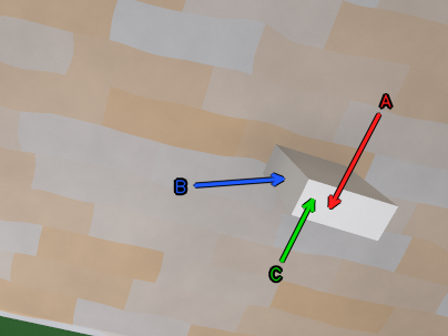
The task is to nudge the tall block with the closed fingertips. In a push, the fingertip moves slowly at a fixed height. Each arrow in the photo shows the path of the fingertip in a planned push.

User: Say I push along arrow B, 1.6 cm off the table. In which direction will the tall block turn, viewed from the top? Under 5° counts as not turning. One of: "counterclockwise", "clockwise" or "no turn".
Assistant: no turn
